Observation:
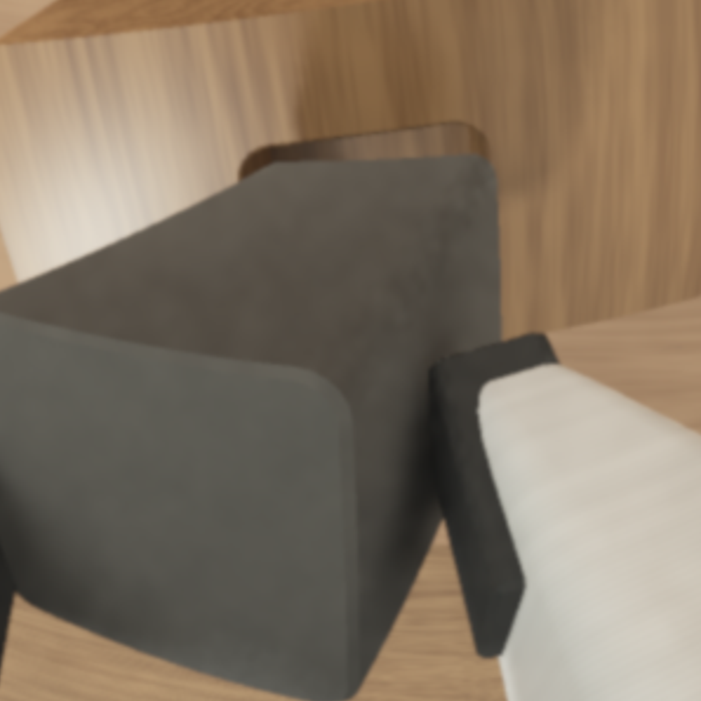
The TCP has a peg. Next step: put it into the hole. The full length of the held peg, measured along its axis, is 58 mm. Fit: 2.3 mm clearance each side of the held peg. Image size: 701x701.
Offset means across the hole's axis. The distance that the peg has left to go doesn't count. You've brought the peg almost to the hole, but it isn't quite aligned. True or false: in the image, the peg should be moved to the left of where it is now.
True
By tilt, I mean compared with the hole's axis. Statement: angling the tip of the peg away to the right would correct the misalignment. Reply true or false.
false
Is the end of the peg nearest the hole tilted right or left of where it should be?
right
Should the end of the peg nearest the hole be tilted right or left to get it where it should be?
left
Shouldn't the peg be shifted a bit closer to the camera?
No
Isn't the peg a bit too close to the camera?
Yes
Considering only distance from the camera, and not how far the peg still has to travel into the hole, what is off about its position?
It is too close to the camera
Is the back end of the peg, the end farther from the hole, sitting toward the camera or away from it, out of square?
Toward the camera
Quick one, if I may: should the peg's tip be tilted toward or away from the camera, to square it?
Toward
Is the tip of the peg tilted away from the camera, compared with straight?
Yes
